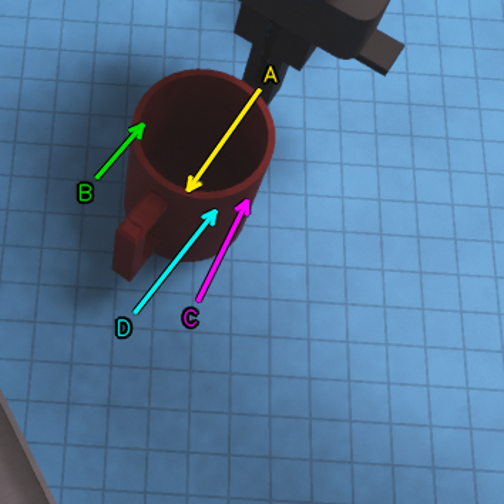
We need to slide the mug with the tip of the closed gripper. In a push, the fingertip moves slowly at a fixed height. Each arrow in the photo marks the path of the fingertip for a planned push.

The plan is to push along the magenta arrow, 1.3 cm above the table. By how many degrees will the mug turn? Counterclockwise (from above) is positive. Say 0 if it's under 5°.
49
